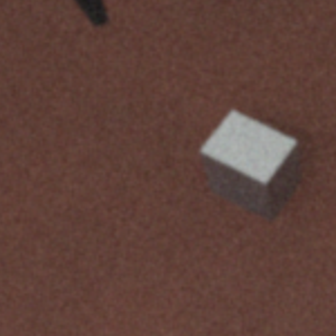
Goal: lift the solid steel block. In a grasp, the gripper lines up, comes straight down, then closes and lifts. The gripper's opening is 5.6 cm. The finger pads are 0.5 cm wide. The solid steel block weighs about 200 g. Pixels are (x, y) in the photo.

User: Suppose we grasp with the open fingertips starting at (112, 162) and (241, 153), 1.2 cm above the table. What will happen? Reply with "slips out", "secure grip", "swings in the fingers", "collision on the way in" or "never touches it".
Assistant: collision on the way in
